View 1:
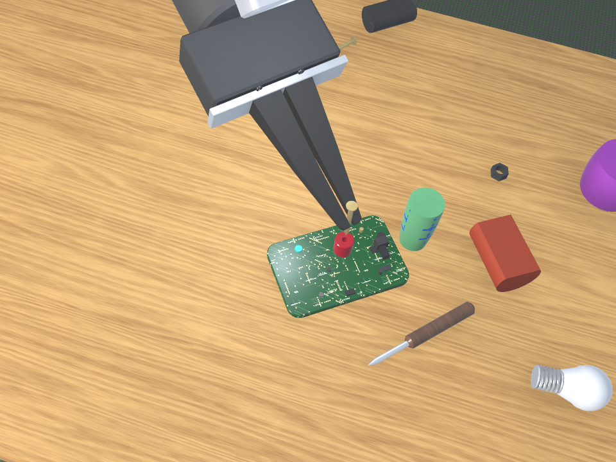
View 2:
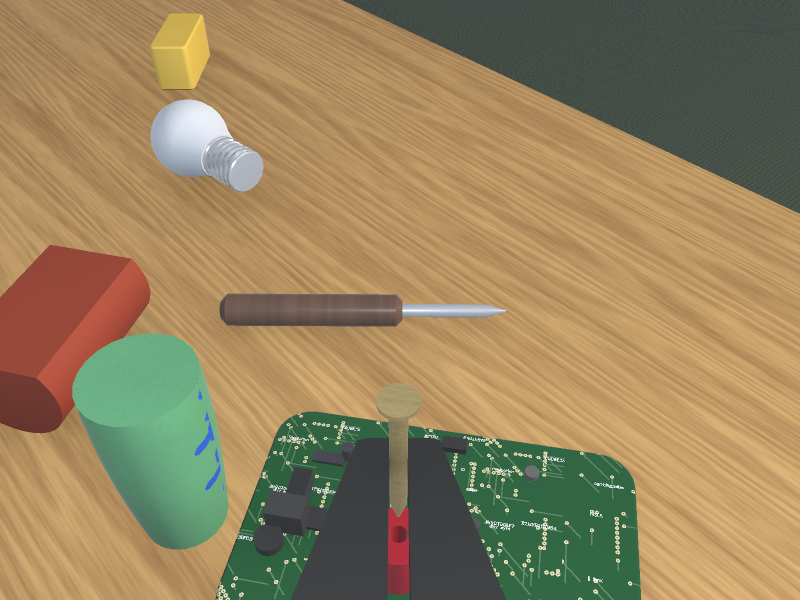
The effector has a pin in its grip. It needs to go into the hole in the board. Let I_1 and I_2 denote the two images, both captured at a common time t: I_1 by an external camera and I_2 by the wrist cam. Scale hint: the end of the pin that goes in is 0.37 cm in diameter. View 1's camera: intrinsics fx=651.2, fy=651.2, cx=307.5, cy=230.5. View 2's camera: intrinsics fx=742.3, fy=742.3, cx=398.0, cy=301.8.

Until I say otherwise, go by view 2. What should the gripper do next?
It's lined up and straight, so push it straight in.
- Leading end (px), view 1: (345, 234)
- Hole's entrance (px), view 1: (344, 239)
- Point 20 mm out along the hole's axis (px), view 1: (347, 225)
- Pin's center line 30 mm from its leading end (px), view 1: (350, 212)
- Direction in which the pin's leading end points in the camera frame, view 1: [-0.05, 0.51, 0.86]
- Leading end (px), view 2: (398, 515)
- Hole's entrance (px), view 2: (398, 534)
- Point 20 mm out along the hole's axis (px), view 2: (398, 484)
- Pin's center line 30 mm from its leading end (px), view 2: (398, 431)
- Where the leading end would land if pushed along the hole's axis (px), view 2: (398, 533)
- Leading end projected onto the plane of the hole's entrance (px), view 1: (344, 239)
